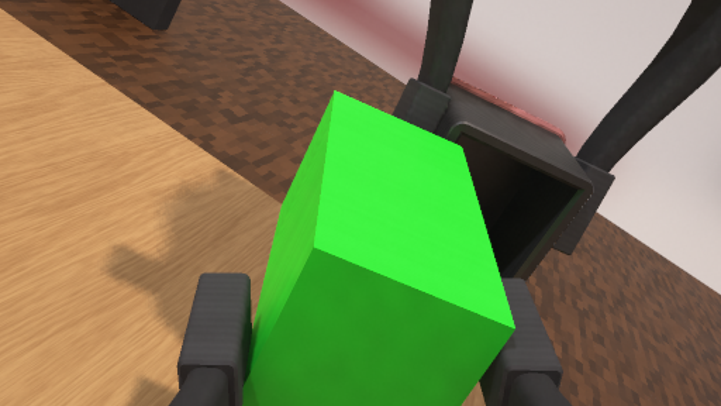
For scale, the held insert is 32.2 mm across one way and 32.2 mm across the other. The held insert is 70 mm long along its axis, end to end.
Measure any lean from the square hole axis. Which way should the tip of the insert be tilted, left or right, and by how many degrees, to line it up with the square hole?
Left, 2.7 degrees
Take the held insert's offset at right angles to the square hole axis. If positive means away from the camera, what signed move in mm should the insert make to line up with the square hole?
+20.5 mm
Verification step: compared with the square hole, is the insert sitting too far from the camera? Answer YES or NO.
NO
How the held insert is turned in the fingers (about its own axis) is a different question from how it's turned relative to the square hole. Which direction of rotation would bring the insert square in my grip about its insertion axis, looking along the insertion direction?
Counterclockwise
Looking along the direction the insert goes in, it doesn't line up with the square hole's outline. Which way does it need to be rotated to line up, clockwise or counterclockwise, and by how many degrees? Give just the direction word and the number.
clockwise 2.3
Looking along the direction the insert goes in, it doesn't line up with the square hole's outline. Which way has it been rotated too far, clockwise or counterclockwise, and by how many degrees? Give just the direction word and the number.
counterclockwise 2.3
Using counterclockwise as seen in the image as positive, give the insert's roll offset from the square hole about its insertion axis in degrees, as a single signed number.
2.3
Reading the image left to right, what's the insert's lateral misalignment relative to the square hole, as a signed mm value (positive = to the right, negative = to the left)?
-24.3 mm
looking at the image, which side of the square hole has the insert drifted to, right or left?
left
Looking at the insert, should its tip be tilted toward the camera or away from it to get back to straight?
toward
